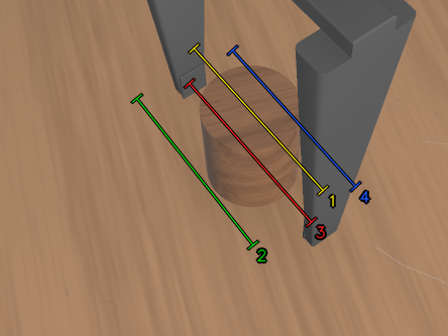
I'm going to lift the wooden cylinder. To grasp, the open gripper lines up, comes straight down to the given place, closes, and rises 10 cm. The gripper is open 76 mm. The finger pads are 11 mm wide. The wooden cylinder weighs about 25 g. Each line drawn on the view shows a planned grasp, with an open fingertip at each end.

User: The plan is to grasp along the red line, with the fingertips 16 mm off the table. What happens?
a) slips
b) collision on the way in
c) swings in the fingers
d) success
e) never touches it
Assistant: d
